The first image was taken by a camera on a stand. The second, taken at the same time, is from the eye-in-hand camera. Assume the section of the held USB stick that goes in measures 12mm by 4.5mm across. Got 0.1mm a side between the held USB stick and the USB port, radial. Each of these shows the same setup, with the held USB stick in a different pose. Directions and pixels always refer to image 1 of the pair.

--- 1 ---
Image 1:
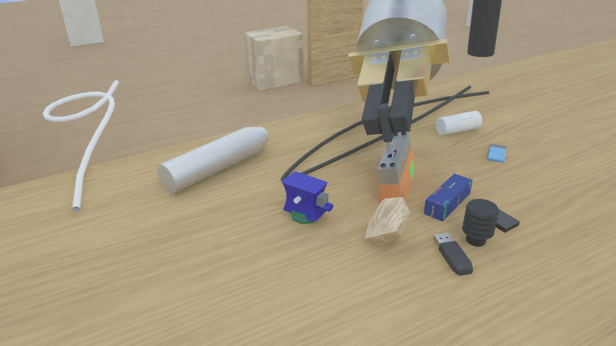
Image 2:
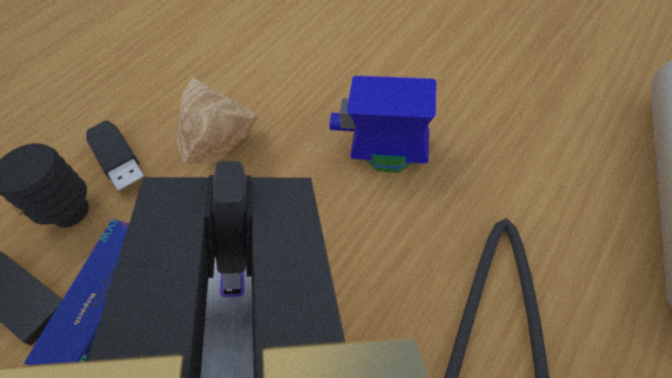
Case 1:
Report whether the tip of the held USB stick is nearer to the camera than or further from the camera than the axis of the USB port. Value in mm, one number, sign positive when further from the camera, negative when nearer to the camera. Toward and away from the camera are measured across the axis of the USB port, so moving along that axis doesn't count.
0
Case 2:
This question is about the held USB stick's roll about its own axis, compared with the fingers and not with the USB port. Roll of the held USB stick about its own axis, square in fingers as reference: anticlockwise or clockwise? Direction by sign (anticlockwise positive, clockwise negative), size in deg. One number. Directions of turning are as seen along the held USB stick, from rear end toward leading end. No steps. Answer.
0
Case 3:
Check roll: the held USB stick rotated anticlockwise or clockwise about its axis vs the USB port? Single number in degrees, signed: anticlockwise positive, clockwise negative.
0
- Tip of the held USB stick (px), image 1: x=391, y=151
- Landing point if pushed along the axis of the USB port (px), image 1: x=392, y=153
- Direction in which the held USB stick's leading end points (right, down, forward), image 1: [0.23, 0.87, 0.44]
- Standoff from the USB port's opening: 3 mm

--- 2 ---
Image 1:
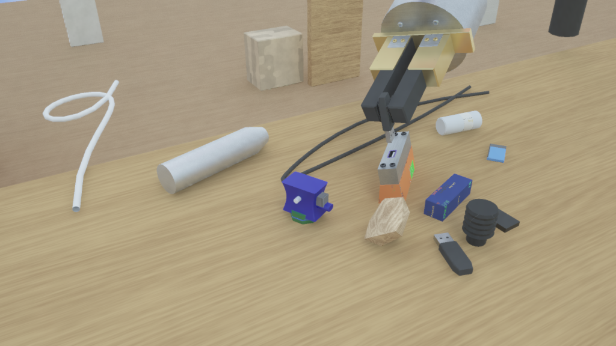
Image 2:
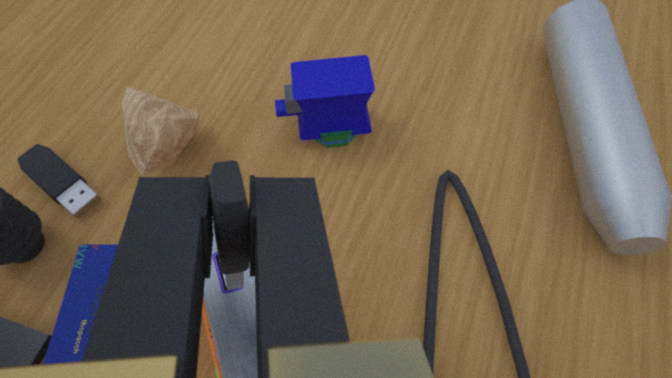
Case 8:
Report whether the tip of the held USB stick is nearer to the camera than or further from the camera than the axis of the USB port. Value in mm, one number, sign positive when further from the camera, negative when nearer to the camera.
5
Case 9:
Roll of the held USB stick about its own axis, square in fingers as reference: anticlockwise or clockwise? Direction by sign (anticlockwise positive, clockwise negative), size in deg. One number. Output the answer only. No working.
10
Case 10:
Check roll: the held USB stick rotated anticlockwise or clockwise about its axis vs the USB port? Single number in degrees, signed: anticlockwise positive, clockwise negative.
-5
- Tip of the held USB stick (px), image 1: x=390, y=139
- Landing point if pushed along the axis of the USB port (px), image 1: x=392, y=151
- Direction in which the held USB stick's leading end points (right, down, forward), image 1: [0.22, 0.85, 0.48]
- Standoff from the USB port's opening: 11 mm

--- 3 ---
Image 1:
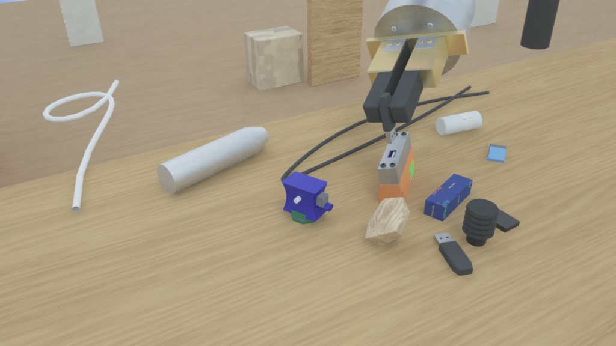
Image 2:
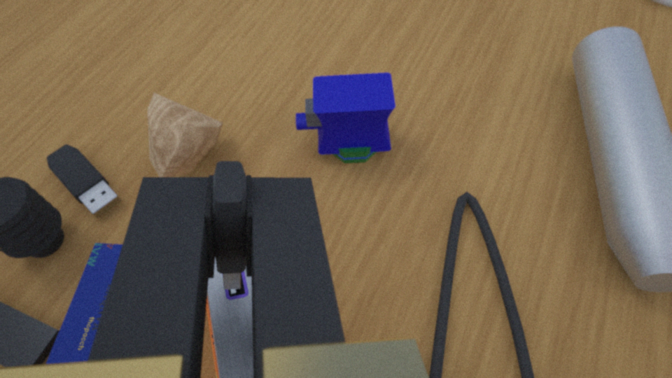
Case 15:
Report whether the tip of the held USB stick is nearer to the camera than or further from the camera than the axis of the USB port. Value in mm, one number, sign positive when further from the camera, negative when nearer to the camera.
2
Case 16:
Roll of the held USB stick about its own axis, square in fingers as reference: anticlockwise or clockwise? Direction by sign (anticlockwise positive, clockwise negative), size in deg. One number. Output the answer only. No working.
0
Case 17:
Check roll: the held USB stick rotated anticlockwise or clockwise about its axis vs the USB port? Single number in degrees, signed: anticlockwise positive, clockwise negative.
-10
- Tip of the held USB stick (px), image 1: x=391, y=140
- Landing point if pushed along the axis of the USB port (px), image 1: x=393, y=152
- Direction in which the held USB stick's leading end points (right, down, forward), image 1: [0.21, 0.87, 0.45]
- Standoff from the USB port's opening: 11 mm

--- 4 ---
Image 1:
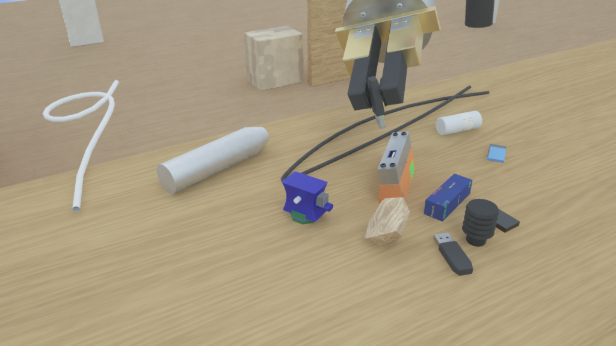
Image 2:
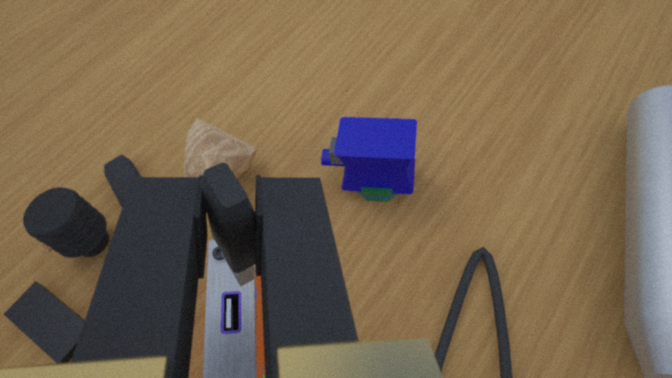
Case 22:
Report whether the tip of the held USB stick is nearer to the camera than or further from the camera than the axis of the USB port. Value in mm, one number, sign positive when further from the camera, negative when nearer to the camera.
-3
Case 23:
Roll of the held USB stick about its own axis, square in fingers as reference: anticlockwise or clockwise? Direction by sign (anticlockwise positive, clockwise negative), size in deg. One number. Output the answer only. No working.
28
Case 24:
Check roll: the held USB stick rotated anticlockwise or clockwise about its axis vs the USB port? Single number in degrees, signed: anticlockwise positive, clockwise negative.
28
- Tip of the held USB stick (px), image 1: x=381, y=126
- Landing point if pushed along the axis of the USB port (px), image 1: x=386, y=156
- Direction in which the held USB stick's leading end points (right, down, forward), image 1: [0.23, 0.87, 0.44]
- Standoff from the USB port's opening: 29 mm

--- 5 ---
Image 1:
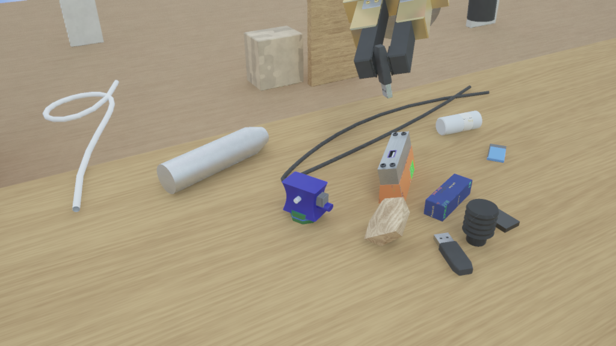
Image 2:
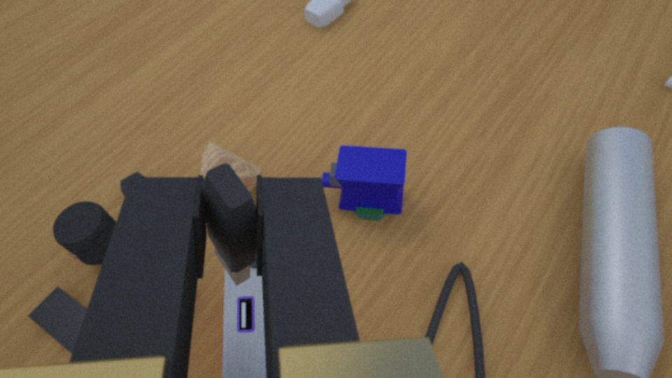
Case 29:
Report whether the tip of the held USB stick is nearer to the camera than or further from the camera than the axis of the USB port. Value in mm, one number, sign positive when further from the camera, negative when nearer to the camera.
3
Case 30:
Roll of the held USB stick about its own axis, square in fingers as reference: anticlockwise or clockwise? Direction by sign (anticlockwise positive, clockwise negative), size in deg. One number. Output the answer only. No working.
31
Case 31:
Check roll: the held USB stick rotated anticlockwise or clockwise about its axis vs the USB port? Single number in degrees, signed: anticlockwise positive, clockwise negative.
31
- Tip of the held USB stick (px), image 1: x=387, y=96
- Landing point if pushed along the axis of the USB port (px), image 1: x=397, y=151
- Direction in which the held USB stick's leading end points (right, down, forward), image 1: [0.22, 0.88, 0.41]
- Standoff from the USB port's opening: 52 mm

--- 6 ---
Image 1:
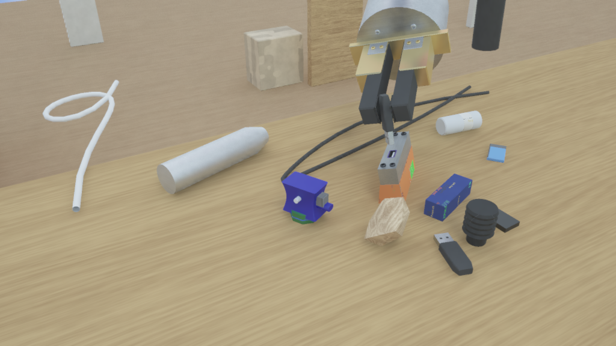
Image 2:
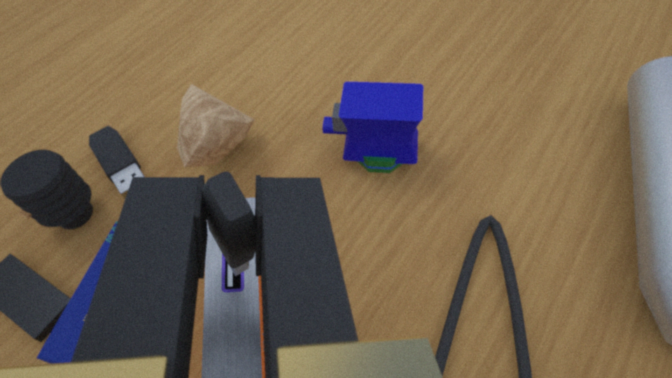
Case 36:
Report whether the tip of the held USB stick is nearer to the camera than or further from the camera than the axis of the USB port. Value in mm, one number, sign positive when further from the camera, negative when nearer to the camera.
0
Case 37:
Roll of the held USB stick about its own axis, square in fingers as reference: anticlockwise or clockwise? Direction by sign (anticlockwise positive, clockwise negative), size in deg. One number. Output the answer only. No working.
28
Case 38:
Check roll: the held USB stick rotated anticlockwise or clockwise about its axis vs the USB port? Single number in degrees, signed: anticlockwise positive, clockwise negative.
27
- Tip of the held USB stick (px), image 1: x=390, y=143
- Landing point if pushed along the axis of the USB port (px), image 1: x=392, y=153
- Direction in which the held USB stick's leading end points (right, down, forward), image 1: [0.17, 0.94, 0.29]
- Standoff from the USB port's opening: 10 mm
